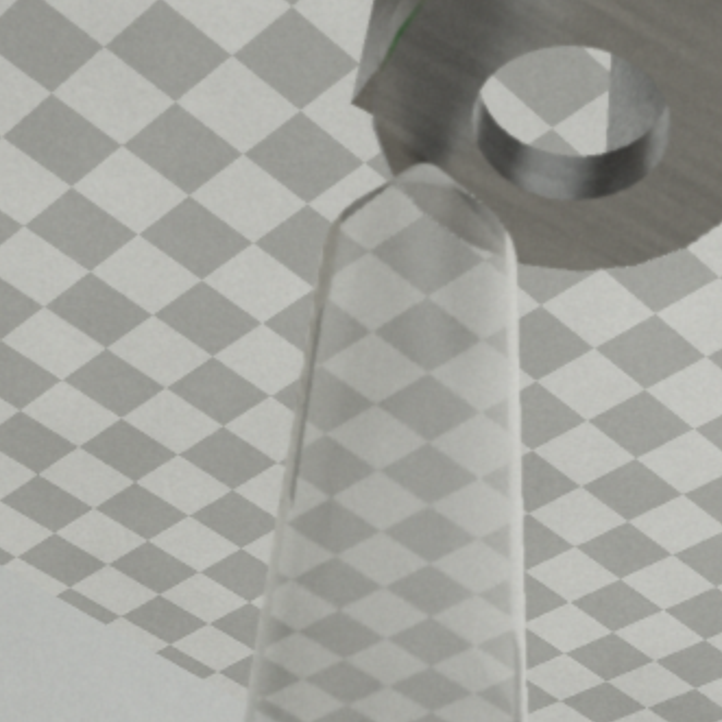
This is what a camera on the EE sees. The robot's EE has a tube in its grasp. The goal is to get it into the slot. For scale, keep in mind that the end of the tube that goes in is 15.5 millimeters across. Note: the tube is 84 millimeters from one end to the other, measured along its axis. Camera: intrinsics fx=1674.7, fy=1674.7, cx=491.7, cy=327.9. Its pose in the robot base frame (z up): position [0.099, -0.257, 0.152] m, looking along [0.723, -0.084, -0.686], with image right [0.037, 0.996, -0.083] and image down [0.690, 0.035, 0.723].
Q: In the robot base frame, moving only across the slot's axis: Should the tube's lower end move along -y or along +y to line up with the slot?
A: +y

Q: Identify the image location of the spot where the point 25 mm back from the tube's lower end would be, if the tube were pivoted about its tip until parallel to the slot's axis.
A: (387, 404)

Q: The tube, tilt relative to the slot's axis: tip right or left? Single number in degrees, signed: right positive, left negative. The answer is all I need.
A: -3

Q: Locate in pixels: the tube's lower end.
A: (424, 183)

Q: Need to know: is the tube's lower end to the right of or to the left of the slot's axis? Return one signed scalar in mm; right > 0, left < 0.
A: -12

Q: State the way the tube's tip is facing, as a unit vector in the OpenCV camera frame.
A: [0.00, -0.55, 0.83]

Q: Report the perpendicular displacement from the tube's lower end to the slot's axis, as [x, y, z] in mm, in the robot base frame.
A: [-5.0, 12.5, 0.0]

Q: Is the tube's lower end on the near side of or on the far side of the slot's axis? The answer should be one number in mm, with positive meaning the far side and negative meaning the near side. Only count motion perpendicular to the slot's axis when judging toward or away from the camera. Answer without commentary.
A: 7

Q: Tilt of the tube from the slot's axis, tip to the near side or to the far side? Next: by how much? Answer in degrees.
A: 13° to the far side

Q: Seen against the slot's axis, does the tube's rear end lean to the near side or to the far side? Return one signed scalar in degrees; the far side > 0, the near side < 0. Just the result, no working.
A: -13

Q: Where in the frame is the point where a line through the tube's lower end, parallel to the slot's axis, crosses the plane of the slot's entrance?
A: (426, 167)

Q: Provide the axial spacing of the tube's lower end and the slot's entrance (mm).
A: 2

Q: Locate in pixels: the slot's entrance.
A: (571, 126)

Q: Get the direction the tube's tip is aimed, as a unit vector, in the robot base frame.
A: [0.22, -0.09, -0.97]
